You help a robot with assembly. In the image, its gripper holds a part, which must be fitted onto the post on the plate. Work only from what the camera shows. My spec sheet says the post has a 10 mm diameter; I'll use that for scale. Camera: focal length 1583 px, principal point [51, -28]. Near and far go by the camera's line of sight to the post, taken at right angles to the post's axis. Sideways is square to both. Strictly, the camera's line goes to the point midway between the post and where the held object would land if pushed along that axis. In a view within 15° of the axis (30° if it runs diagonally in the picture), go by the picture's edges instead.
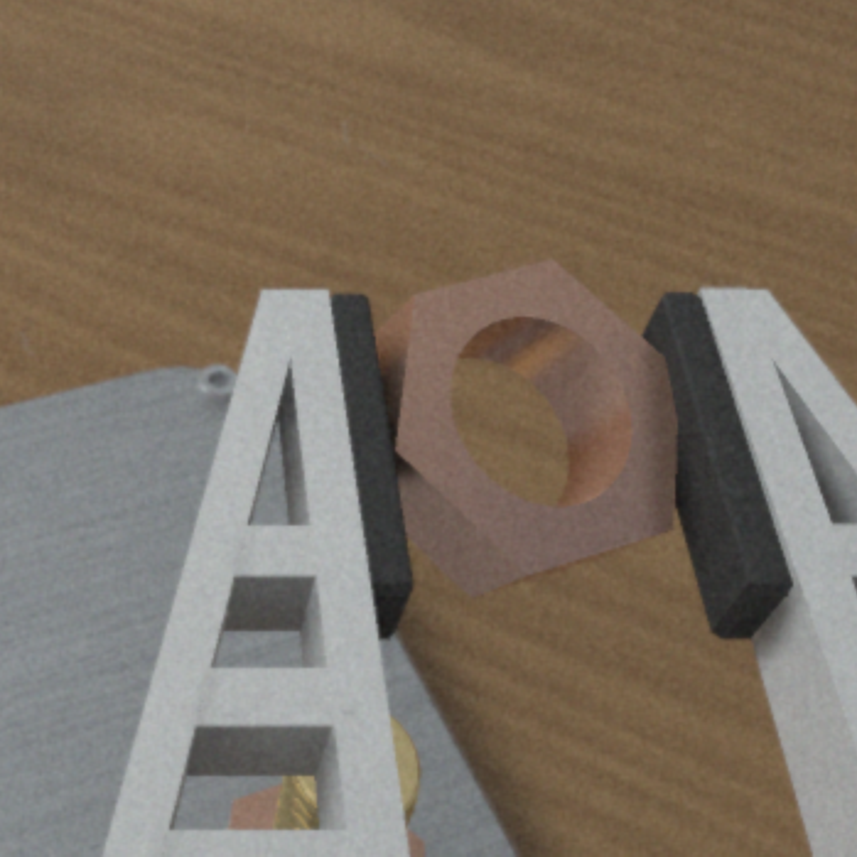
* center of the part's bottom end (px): [484, 444]
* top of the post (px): [356, 758]
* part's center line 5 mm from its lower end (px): [516, 424]
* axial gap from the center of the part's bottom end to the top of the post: 36.7 mm

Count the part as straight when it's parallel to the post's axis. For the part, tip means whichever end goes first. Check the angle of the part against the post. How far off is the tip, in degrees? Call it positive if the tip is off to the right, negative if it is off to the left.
-16°

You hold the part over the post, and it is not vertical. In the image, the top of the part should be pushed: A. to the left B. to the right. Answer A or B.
A

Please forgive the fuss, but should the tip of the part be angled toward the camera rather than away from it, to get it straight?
Yes

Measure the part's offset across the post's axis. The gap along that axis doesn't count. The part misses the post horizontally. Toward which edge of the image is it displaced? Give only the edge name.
right

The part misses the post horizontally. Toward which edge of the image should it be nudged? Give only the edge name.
left

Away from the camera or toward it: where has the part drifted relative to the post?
Away from it

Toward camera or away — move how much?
1.3 mm toward the camera.
